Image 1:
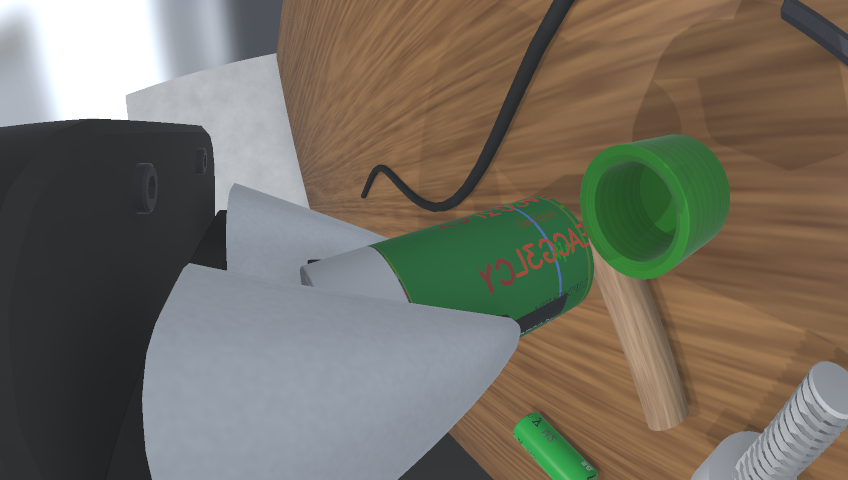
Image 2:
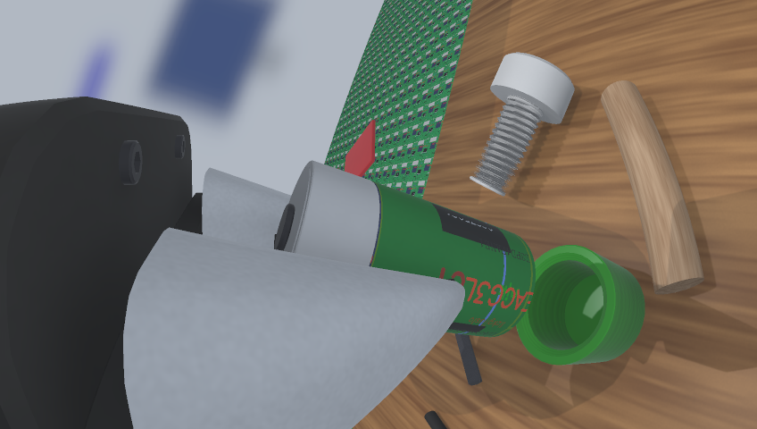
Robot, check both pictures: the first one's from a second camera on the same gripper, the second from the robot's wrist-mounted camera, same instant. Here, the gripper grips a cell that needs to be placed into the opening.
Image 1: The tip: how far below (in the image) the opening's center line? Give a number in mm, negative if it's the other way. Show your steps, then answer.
Tip at (548, 253), opening at (629, 214)
Gap along the axis ≈ 31.7 mm
Pushed straight in, it lands at (630, 218)
Its miss has a component of 4.5 px down in the image
Scale that way ≈ 3.71 px/mm
Offset = 4.5 / 3.71 = 1.2 mm
Answer: 1.2

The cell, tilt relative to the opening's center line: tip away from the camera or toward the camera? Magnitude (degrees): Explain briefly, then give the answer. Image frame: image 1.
Tip at (548, 253)
20 mm back along its center line: (475, 284)
If it were straight, that would be at (472, 284)
The difference has a component of 2.5 px toward the camera
At about 2.3 px/mm, that's 2.5 / 2.3 = 1.1 mm
Its rear end leans asin(1.1 / 20) = 3° that way, so its tip points away from the camera
Answer: away, 3°
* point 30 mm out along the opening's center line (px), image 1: (552, 246)
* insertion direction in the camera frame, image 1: [0.89, -0.28, 0.37]
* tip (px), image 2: (495, 283)
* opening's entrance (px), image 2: (560, 303)
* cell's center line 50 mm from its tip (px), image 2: (287, 229)
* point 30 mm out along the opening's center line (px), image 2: (498, 289)
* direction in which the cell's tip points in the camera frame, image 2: [0.88, 0.28, 0.37]
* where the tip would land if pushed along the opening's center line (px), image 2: (560, 299)
